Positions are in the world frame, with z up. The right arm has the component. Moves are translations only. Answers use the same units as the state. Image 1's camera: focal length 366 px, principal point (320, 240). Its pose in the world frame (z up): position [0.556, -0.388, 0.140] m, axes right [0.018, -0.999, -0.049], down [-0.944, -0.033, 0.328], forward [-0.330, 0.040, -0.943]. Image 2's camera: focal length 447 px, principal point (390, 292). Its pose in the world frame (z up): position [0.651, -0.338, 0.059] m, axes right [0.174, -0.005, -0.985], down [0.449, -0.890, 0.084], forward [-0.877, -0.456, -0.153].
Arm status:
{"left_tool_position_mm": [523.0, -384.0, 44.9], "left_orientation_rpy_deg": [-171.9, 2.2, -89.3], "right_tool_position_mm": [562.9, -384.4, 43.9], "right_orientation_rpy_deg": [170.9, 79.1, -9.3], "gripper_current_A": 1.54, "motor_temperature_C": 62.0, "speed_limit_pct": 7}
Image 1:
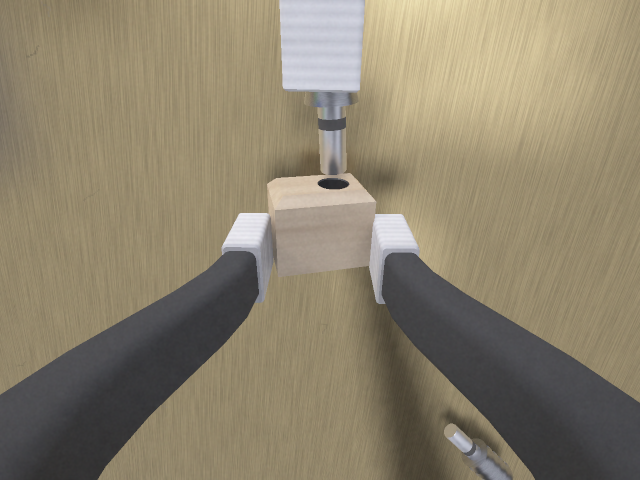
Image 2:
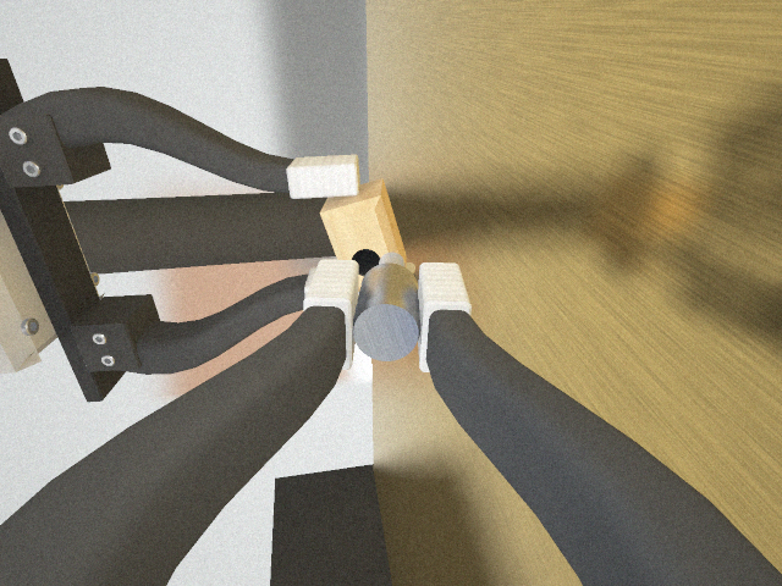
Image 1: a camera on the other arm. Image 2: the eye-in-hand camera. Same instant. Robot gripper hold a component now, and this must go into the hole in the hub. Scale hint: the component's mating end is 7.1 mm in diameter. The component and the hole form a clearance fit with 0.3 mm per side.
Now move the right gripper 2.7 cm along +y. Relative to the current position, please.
[0.0, 27.0, 0.0]
